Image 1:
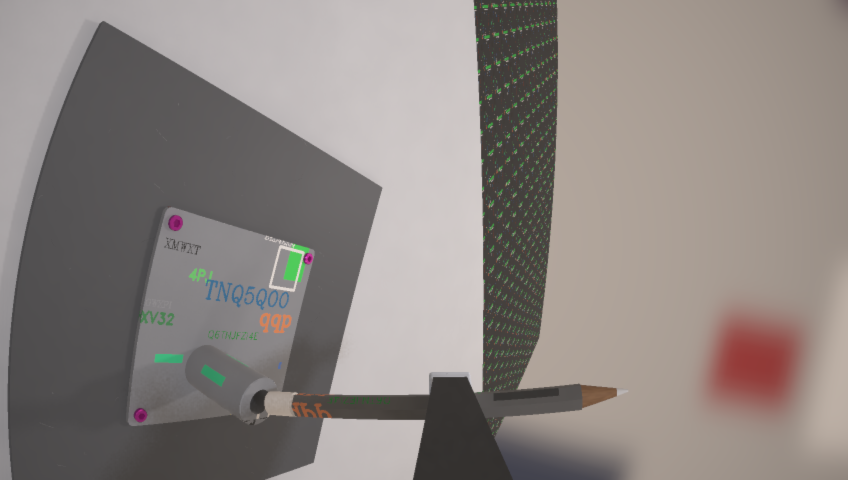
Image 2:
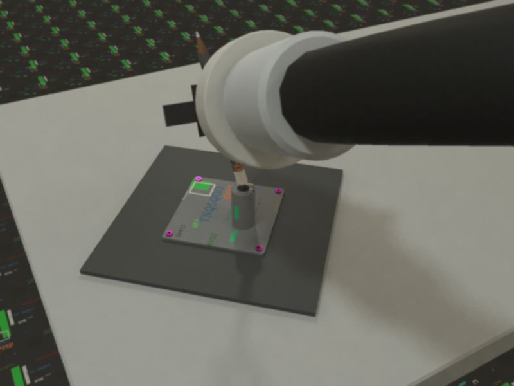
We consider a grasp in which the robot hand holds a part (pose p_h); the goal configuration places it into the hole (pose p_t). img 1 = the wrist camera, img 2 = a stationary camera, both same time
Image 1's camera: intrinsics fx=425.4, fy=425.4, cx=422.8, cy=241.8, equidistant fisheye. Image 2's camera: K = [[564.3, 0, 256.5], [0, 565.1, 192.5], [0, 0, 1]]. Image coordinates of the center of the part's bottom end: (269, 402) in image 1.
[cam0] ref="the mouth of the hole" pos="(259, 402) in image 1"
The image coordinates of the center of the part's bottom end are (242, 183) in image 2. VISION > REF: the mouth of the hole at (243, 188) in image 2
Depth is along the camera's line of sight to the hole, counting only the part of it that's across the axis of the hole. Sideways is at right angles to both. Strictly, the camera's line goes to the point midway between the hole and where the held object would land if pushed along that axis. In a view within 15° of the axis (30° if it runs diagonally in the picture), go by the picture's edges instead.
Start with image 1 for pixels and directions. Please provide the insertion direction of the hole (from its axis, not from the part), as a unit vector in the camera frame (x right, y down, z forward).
[-0.88, -0.19, 0.44]
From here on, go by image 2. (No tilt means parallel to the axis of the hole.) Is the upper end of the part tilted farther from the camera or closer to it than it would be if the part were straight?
farther
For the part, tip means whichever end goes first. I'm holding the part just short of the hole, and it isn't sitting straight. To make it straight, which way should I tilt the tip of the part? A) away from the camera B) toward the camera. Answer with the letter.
A
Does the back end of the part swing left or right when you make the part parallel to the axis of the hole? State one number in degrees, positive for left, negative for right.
-16
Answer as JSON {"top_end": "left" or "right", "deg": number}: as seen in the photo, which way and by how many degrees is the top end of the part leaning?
{"top_end": "left", "deg": 16}
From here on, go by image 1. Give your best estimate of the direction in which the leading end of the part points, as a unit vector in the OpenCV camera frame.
[-0.97, 0.11, 0.21]
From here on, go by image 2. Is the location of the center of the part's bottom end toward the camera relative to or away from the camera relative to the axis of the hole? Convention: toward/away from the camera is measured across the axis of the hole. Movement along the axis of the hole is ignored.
away
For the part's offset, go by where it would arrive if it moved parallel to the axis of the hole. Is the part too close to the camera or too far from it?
Too far
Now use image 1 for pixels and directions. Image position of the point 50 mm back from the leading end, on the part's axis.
(388, 407)
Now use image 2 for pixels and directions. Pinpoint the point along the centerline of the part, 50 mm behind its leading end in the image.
(226, 129)
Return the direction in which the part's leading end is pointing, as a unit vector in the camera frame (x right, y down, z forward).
[0.27, 0.90, 0.36]
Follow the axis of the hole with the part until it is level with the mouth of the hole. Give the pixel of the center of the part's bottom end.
(242, 186)
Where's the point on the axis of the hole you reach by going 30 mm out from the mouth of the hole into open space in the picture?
(243, 159)
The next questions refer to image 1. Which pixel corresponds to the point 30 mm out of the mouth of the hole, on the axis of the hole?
(316, 434)
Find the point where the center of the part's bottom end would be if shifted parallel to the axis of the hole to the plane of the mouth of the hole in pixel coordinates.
(263, 399)
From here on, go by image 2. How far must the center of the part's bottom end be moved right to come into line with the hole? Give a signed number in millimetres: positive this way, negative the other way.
+0.3
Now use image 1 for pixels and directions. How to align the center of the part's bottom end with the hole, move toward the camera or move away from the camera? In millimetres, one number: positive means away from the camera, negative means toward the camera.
-1.4
